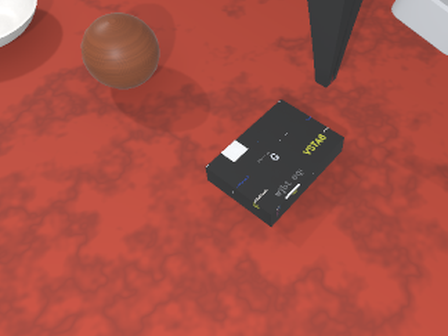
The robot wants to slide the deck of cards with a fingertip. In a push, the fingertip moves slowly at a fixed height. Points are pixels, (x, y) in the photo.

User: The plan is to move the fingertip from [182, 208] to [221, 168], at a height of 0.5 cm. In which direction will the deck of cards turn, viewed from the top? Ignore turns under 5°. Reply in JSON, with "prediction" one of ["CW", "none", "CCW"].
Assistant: {"prediction": "CW"}
